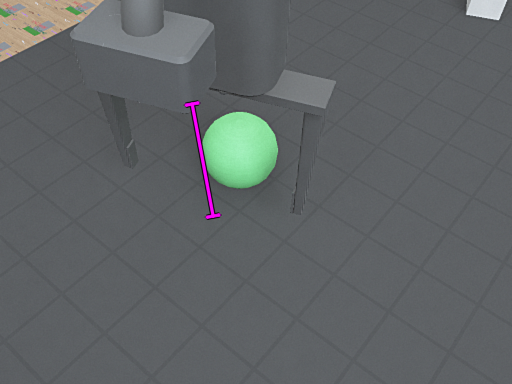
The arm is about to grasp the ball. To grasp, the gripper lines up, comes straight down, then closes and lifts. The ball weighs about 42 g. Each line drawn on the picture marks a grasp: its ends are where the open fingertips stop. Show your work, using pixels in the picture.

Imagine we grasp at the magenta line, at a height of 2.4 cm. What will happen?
Open fingertips: (192, 104) and (213, 216)
Way in: clear.
The fingers overlap it by 1.5 cm from their tips.
They only catch its edge, so the first finger pushes it aside.
Answer: A finger catches its edge, and pushes it aside.
